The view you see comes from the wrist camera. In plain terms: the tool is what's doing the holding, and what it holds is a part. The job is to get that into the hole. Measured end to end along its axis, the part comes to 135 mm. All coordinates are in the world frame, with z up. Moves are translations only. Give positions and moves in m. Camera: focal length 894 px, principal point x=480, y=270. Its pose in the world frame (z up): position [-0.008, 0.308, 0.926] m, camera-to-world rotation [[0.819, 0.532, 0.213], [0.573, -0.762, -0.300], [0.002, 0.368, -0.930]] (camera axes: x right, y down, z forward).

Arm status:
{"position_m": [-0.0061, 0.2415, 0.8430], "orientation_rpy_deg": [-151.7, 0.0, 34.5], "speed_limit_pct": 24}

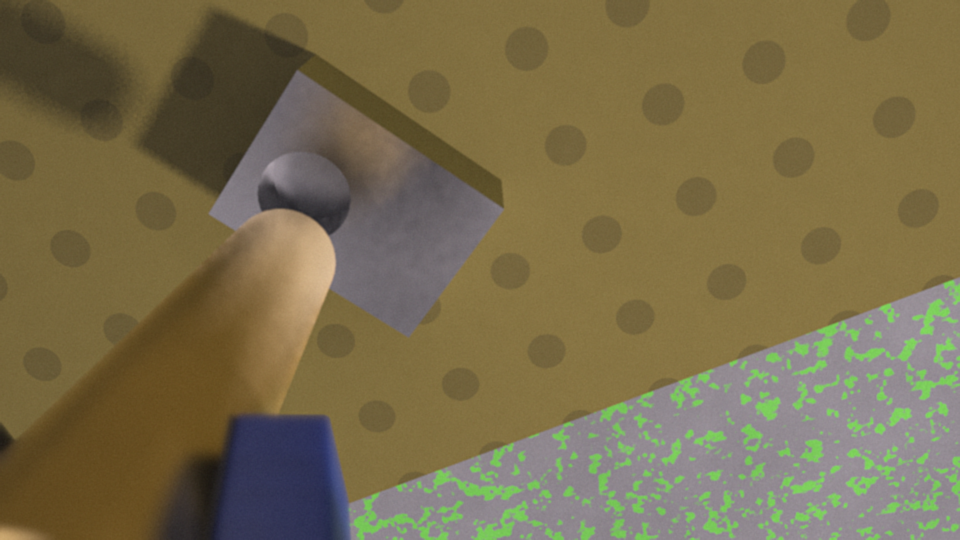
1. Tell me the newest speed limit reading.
24%
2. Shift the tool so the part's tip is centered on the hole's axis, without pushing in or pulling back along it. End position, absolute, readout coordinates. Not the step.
[-0.0094, 0.2441, 0.8430]
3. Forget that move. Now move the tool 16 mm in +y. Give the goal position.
[-0.0061, 0.2575, 0.8430]
